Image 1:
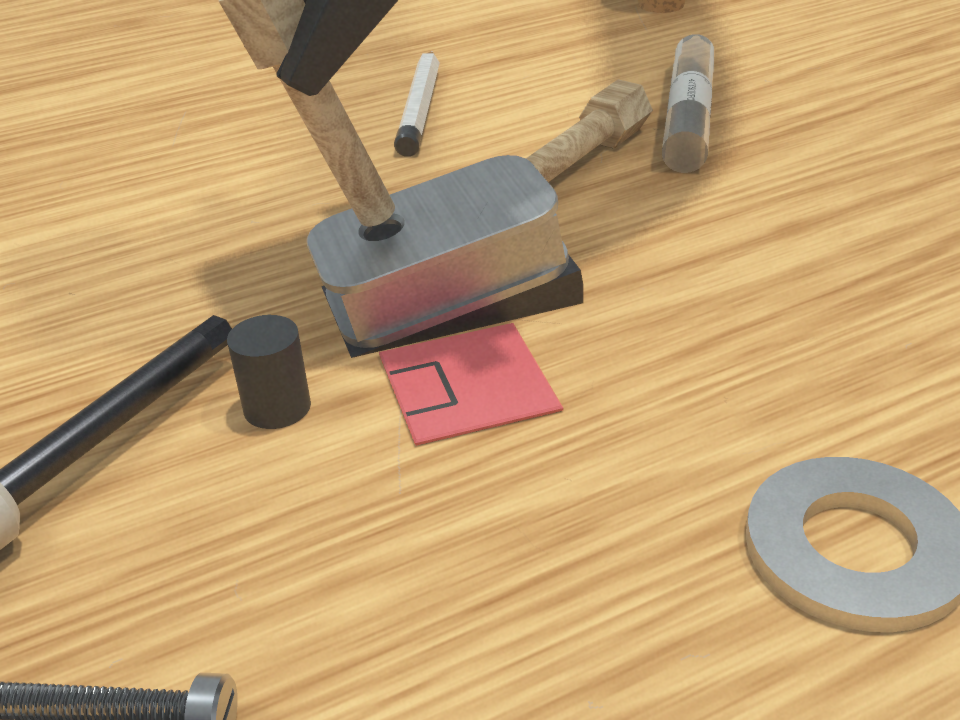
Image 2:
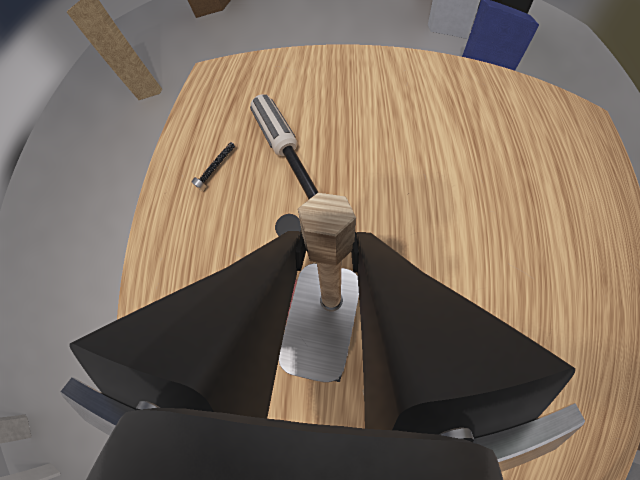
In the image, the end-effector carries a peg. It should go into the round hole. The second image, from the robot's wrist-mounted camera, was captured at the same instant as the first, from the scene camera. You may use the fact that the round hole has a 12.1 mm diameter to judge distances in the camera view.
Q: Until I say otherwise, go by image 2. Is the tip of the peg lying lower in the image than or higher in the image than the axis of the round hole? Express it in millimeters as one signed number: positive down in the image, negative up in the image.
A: 0.0
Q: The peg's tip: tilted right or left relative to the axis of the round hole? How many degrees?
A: 0 deg
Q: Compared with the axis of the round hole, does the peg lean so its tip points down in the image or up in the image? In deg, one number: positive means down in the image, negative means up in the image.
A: 10
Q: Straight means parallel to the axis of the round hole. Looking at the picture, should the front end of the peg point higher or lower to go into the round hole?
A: higher
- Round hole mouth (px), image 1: (381, 227)
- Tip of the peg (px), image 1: (377, 213)
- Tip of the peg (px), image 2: (331, 298)
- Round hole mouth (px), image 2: (331, 300)
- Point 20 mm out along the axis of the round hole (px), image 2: (330, 293)
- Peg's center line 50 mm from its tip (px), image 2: (329, 257)
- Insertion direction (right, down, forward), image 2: [0.05, 0.42, 0.90]
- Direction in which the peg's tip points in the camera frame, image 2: [0.06, 0.57, 0.82]
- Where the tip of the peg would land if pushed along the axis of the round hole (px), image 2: (331, 300)
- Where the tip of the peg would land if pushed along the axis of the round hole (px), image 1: (381, 226)
